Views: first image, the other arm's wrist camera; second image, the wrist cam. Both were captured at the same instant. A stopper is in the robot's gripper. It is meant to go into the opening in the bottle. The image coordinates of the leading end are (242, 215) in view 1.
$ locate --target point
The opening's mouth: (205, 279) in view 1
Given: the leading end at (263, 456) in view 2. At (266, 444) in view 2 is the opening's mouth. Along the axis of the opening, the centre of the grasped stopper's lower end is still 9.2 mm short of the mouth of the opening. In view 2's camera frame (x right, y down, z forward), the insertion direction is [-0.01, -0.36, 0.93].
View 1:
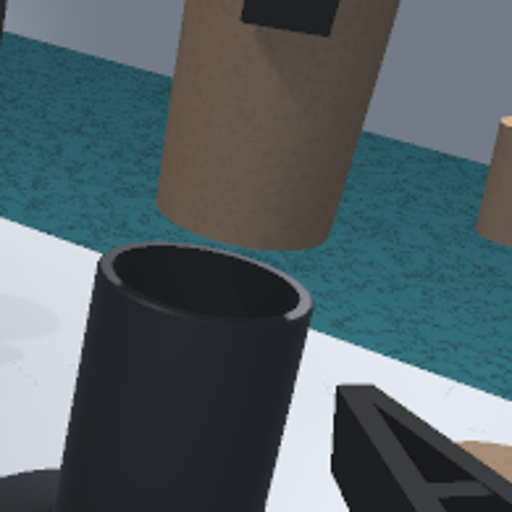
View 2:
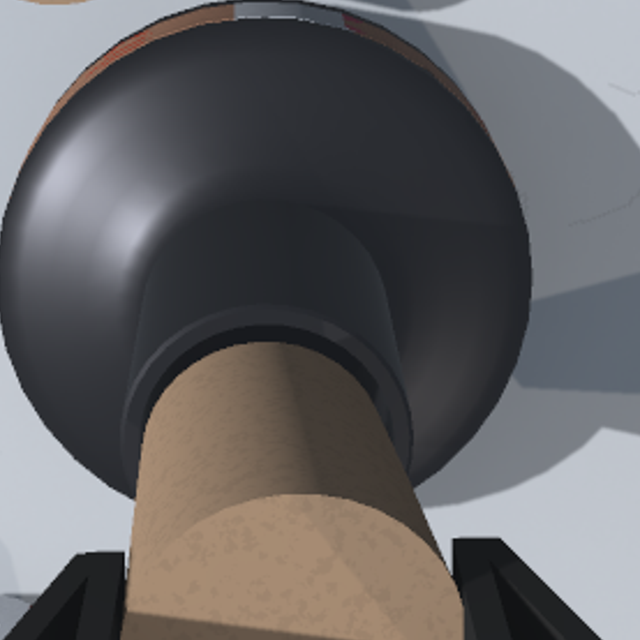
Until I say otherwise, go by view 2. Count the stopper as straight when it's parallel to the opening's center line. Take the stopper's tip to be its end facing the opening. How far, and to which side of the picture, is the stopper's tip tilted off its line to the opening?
3° to the left
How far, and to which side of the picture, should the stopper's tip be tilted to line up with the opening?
3° to the right
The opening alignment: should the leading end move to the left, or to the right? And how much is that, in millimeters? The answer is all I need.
right, 0.3 mm
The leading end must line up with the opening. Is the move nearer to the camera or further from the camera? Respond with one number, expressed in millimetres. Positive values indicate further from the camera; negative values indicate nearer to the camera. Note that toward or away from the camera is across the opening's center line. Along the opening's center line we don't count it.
+2.8
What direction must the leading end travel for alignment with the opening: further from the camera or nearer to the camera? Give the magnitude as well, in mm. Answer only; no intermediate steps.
further, 2.8 mm
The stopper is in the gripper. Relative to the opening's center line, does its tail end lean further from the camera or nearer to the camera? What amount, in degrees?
0°
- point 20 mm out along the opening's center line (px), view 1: (237, 127)
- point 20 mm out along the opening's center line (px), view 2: (268, 538)
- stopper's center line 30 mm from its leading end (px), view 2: (289, 617)
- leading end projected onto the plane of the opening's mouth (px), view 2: (263, 417)
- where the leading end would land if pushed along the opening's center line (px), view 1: (227, 283)
